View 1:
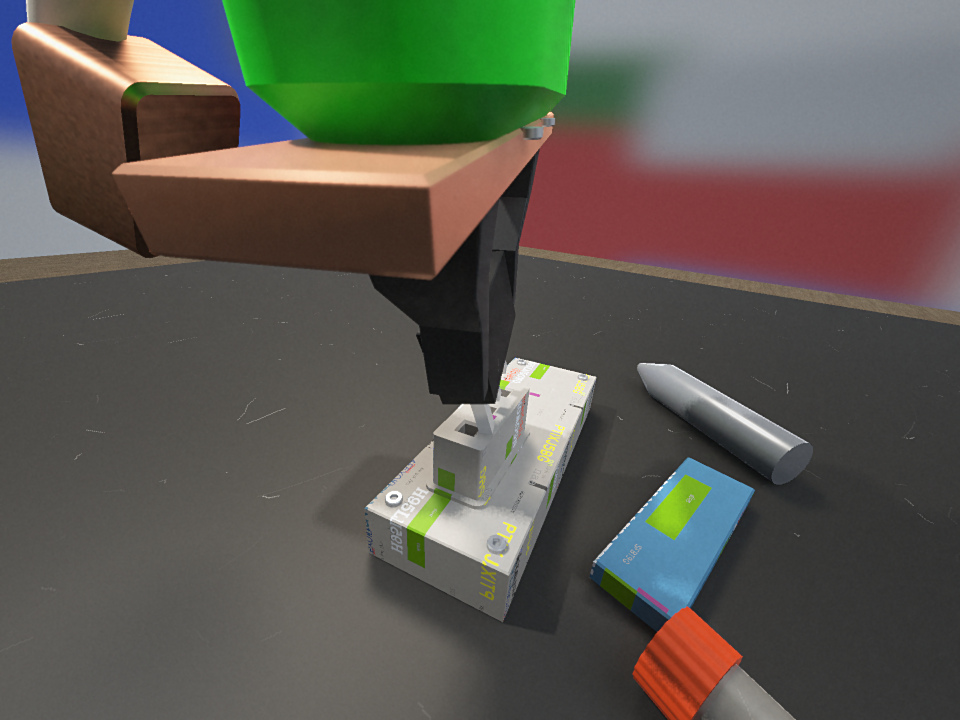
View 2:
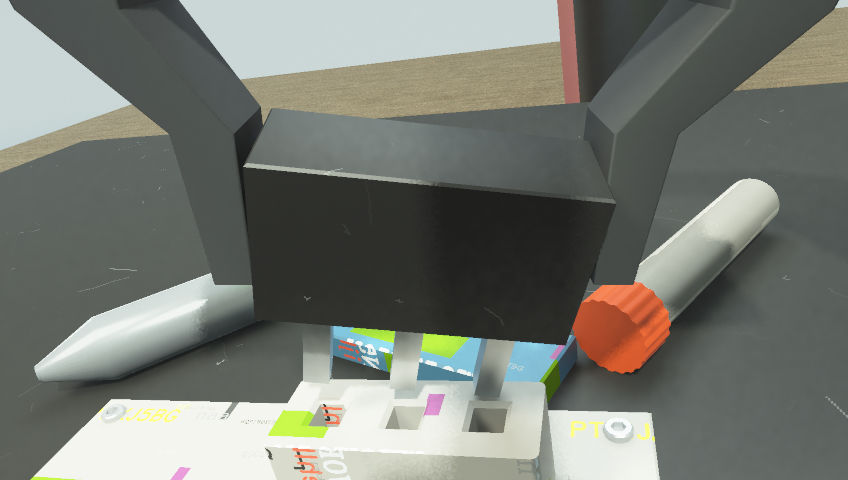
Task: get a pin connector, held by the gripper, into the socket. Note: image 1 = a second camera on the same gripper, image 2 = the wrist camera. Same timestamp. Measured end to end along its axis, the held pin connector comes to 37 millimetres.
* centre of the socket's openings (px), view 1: [487, 407]
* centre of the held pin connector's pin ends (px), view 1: [494, 397]
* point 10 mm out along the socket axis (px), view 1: [489, 378]
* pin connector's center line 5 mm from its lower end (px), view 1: [491, 384]
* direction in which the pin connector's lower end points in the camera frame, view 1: [0.21, 0.77, 0.60]
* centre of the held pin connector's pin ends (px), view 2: [402, 379]
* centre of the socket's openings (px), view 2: [404, 413]
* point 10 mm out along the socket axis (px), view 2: [390, 356]
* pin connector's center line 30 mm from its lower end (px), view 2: [425, 205]
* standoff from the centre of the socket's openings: 4.4 mm
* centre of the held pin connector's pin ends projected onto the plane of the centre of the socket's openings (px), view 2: [408, 403]
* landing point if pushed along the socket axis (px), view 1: [493, 409]
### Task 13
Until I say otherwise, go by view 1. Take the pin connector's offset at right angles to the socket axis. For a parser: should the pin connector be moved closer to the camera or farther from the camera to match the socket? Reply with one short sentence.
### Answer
It should be moved farther from the camera.
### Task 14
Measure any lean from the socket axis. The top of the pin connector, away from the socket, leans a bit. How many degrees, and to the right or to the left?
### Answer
14° to the left
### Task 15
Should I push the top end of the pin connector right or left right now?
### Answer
Right
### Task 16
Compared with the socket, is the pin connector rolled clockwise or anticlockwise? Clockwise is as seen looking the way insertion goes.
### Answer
anticlockwise
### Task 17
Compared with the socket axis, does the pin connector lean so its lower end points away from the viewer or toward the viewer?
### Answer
away
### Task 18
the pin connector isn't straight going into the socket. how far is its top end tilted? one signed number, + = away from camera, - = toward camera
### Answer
-15°
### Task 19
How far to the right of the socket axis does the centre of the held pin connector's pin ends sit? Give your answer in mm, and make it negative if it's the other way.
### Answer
2.0
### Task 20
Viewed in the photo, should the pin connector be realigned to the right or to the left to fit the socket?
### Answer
Left
